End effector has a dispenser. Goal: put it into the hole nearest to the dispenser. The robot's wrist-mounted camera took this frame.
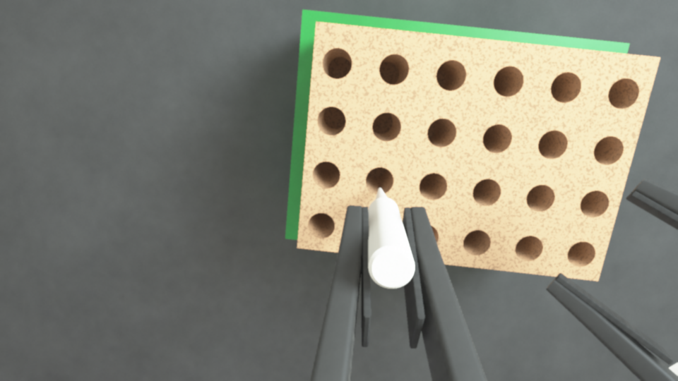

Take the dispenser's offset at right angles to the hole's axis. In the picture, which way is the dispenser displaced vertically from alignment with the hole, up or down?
Down

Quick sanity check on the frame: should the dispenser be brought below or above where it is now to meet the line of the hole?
Above

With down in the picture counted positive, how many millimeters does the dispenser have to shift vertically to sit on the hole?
-4.0 mm

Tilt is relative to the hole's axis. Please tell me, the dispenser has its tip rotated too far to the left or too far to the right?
Too far to the right.

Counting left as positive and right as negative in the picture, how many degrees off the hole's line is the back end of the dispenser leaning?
2°
